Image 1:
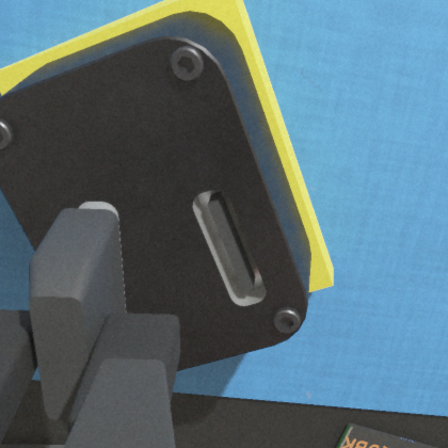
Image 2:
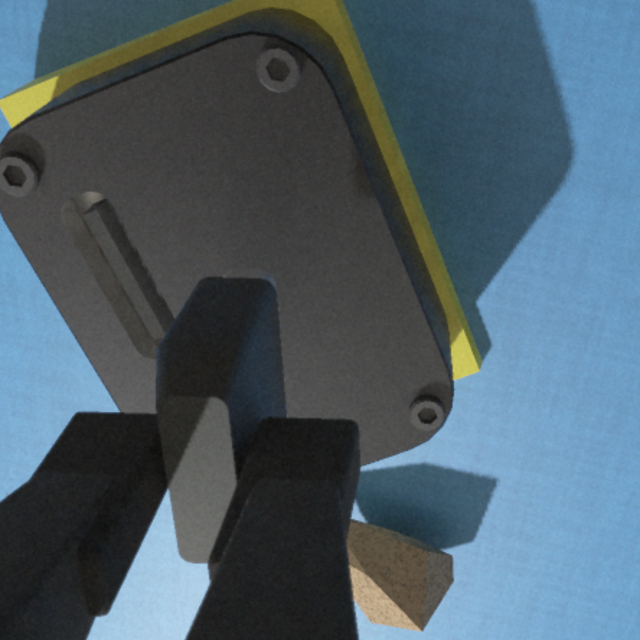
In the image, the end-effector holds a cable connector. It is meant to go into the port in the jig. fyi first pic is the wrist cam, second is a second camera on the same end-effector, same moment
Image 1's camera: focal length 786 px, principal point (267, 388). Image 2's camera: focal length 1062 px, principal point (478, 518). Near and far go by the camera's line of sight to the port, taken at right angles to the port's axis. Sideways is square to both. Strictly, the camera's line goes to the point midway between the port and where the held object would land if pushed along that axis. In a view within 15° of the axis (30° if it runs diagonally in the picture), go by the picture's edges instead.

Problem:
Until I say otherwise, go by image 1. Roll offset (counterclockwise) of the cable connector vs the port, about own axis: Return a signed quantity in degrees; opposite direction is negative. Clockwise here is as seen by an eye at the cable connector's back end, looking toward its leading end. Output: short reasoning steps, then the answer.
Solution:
Across its leading end, its midline runs from (83, 268) to (123, 269)
Matched to the port, that would run from (85, 274) to (121, 262)
So it's rolled about 21° clockwise
Answer: -21

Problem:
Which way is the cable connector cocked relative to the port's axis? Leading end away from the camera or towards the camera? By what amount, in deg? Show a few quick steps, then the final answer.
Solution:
If it were straight, the cable connector would be seen about 31° from end-on
It's seen about 28° from end-on
Its back end leans 31 - 28 = 3° towards the camera, so its leading end points away from the camera
Answer: Away, 3°

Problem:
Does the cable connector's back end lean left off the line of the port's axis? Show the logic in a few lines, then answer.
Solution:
Leading end at (103, 268)
30 mm back along its center line: (63, 360)
If it were straight, that would be at (50, 364)
The difference has a component of 11.4 px right
At about 7.37 px/mm, that's 11.4 / 7.37 = 1.5 mm
Its back end leans asin(1.5 / 30) = 3° that way, so its leading end points left
Answer: No

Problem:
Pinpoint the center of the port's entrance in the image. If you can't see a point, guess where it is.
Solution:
(230, 250)

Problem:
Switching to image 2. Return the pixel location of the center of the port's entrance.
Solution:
(124, 279)

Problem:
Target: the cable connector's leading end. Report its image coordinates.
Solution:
(256, 358)

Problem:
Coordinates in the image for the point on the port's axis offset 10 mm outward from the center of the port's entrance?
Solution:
(107, 305)

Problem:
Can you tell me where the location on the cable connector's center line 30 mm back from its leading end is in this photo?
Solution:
(202, 482)

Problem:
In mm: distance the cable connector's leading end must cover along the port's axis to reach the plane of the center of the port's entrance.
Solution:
18.2 mm

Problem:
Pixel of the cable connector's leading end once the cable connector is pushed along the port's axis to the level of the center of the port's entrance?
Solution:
(271, 306)

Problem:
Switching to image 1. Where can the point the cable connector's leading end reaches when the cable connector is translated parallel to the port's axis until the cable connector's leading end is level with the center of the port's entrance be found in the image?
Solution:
(126, 226)

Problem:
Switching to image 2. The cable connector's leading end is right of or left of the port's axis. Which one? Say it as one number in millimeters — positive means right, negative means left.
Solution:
19.2

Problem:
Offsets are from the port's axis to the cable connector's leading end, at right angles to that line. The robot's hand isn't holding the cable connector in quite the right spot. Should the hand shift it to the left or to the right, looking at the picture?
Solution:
It should shift it to the left.
